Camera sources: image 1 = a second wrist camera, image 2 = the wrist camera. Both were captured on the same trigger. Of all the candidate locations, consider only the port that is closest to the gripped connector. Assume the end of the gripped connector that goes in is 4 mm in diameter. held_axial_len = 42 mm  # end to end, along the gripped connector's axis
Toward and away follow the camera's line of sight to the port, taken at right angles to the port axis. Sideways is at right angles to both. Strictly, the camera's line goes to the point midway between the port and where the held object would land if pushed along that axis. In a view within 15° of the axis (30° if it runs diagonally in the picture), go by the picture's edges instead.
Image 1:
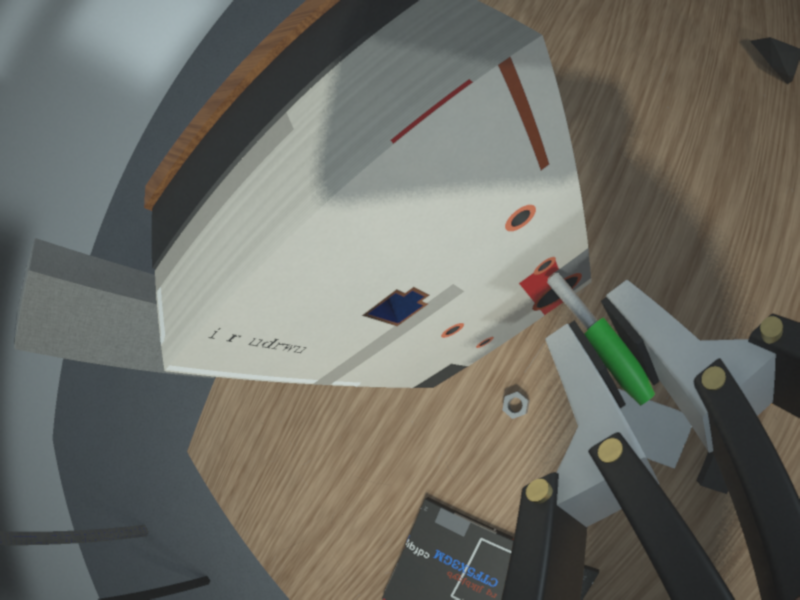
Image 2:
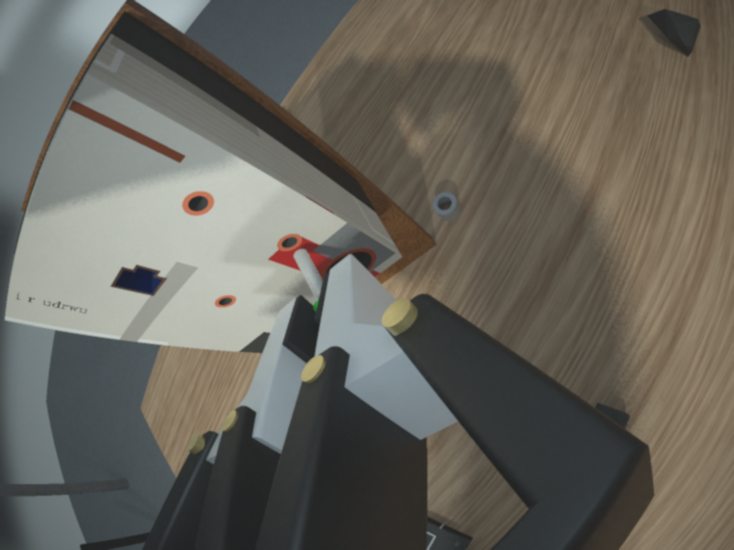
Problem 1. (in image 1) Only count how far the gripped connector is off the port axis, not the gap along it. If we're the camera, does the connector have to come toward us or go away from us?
toward us

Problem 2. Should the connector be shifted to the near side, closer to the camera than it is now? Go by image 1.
Yes

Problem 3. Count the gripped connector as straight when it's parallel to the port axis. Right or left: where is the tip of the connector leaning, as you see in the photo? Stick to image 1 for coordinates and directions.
left

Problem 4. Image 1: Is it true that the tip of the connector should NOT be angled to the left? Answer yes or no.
yes
